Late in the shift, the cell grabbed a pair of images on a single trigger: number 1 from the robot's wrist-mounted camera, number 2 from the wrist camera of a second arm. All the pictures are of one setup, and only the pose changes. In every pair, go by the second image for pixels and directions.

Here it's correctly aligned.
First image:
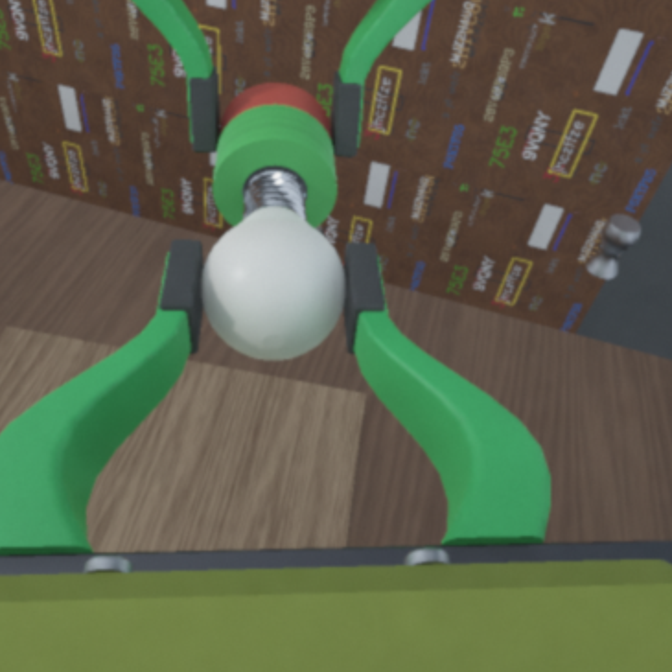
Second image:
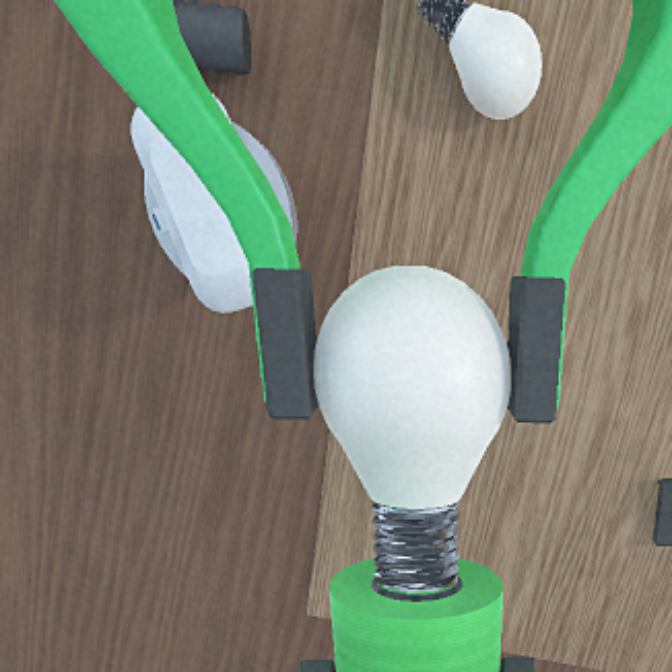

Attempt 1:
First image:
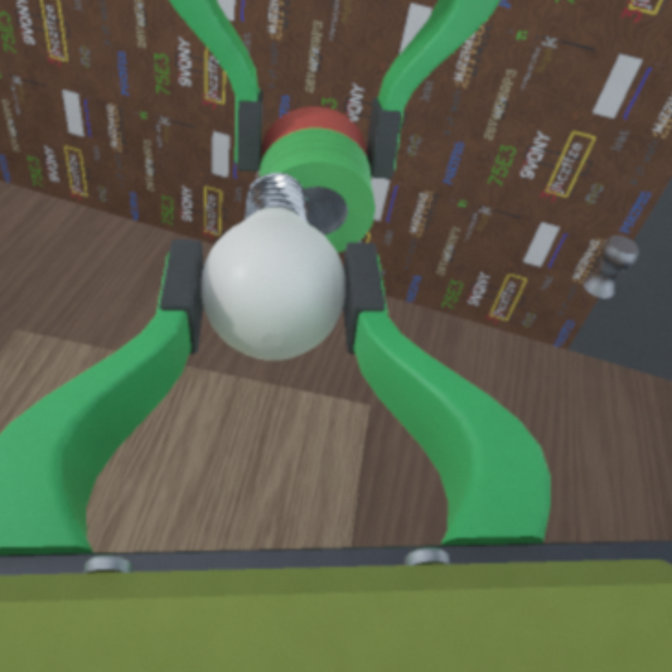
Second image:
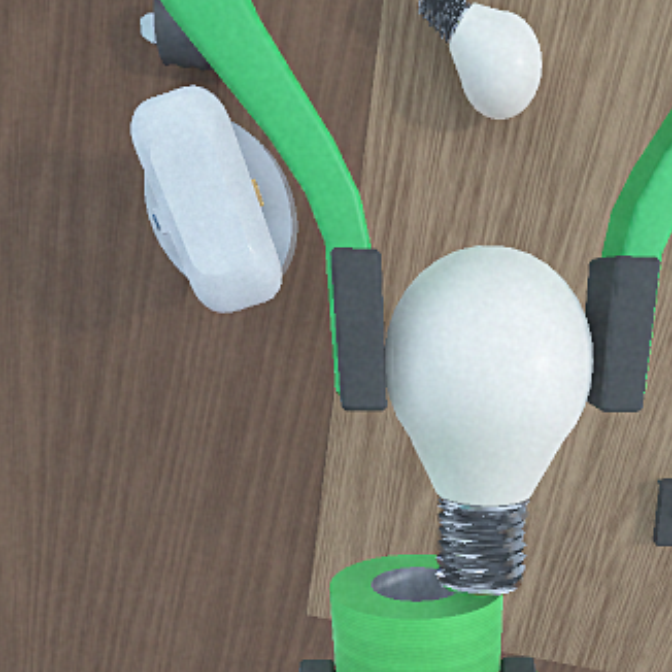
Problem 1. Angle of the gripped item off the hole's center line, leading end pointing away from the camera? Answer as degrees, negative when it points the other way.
1

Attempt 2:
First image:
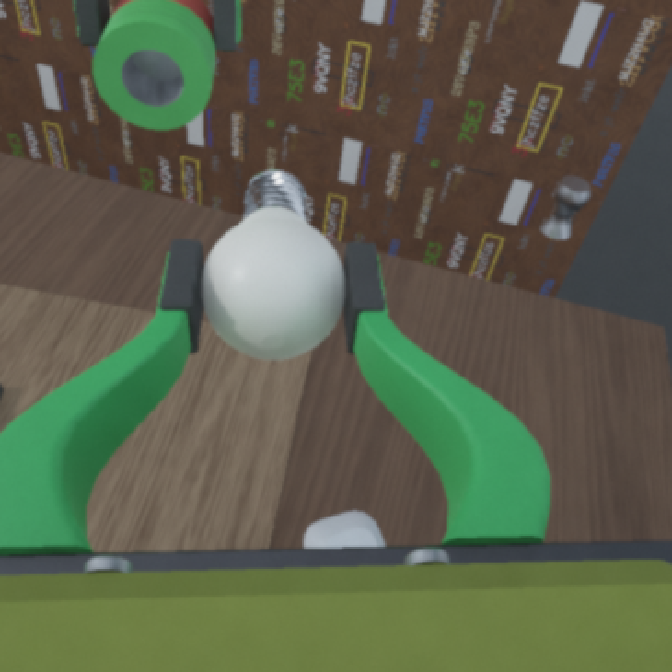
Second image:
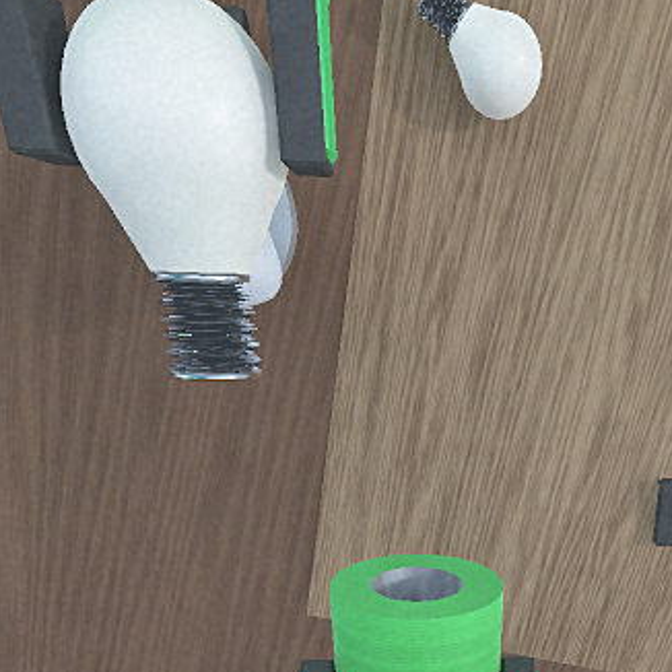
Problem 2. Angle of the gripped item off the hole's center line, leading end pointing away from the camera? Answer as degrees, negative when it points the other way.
0

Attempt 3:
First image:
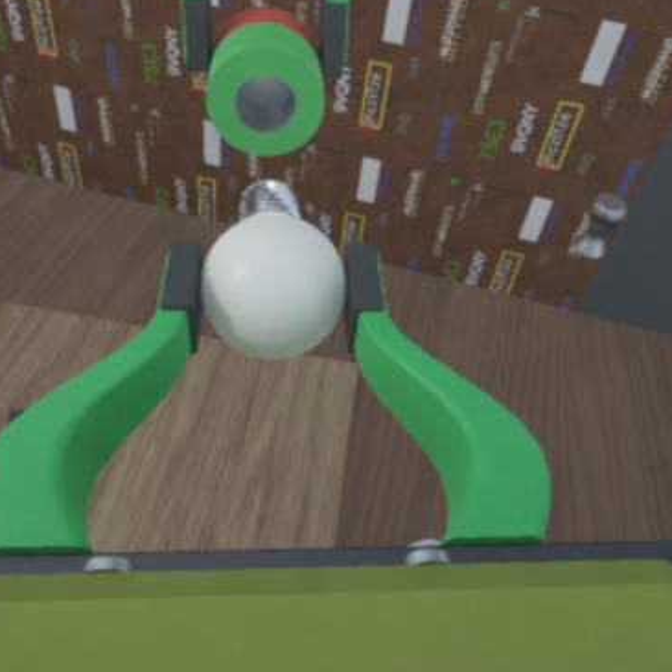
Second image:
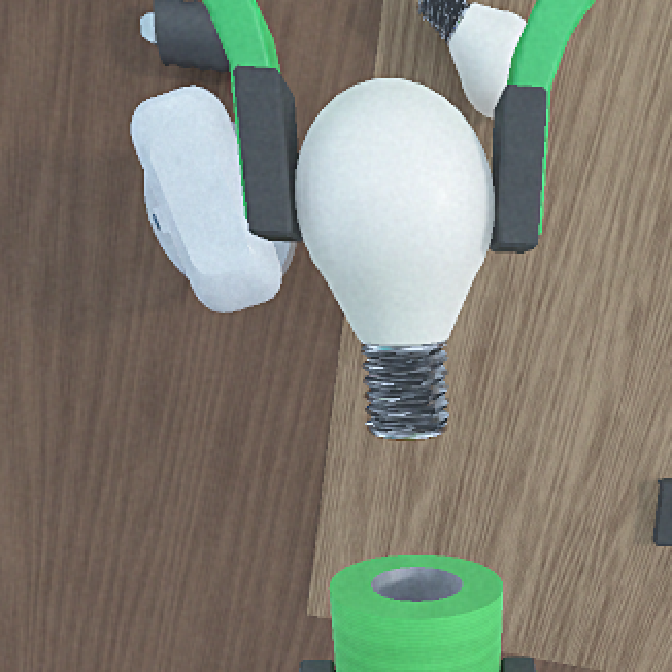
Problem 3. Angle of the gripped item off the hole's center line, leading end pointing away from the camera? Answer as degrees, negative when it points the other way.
5

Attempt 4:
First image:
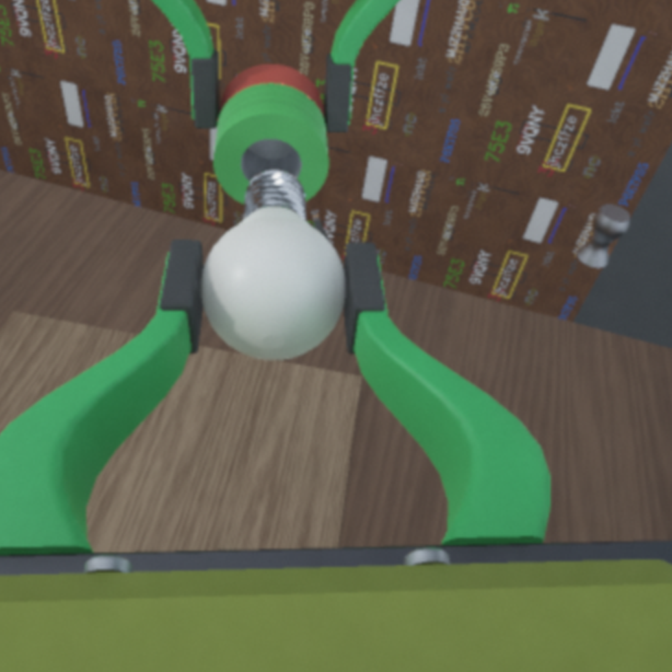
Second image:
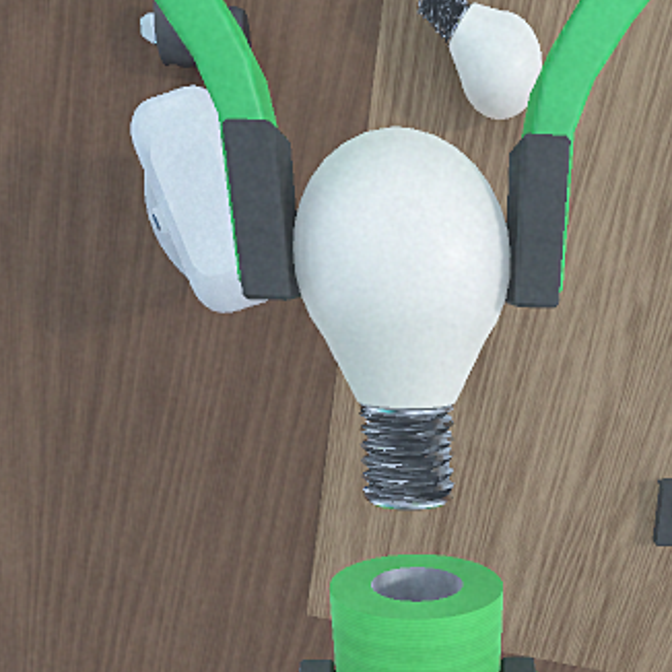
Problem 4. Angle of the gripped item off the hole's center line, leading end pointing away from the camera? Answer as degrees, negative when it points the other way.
0

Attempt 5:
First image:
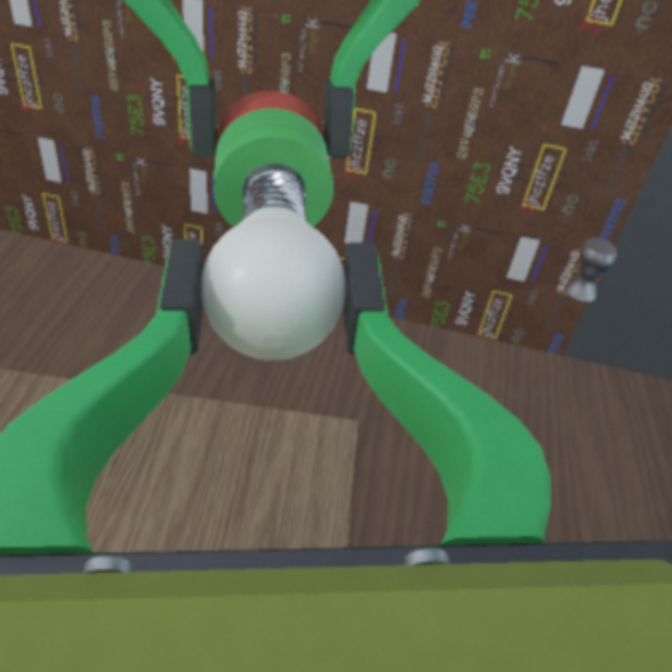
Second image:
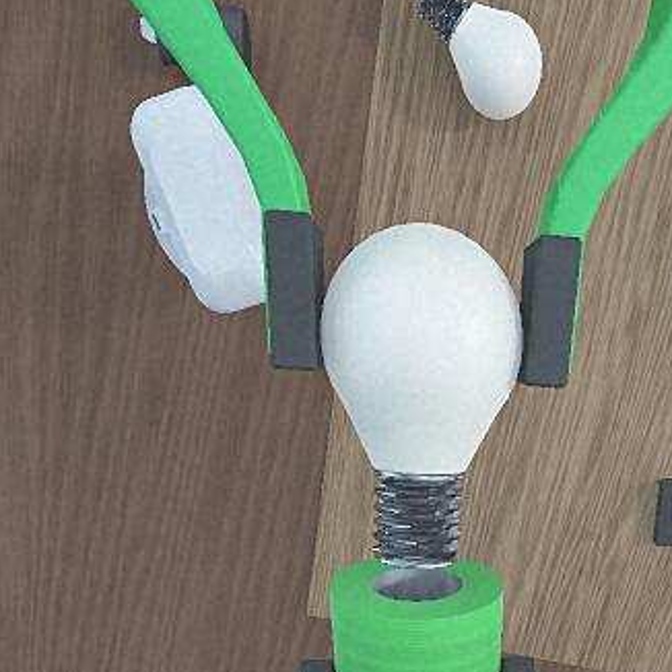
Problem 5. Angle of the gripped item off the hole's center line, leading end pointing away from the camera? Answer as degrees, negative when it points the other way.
-5
